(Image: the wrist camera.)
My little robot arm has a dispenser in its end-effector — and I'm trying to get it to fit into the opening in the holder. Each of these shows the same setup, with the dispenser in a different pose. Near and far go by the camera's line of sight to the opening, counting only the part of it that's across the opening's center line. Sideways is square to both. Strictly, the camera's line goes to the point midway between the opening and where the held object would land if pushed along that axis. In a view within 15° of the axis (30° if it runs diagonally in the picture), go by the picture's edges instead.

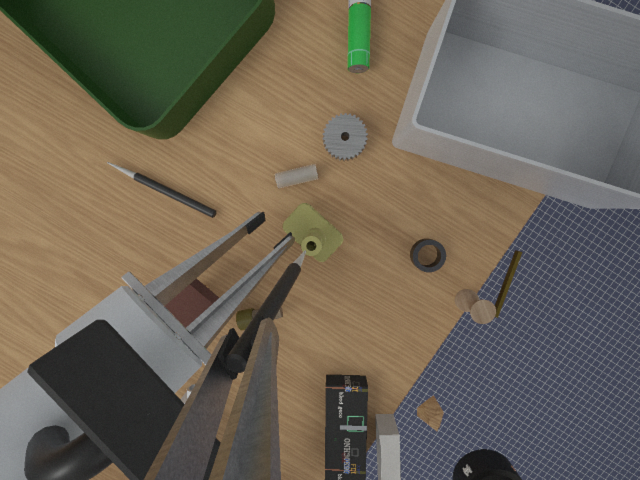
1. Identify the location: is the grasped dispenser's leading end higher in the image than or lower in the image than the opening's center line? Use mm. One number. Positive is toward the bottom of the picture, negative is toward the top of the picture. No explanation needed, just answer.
2
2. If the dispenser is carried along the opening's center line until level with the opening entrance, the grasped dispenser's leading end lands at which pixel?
[306, 248]
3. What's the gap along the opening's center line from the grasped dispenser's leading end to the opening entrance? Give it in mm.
Can't tell exactly from nearly end-on: probably 0 to 16 mm. A side view would settle it.

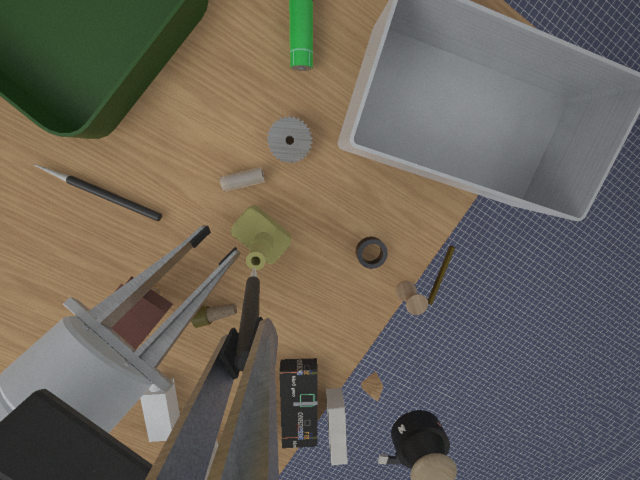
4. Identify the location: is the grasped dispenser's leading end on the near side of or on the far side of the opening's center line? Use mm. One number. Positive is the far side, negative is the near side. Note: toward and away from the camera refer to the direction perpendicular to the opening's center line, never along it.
-2
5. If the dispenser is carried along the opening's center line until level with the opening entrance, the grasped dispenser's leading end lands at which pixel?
[257, 258]
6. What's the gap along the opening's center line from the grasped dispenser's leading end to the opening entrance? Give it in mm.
19 mm
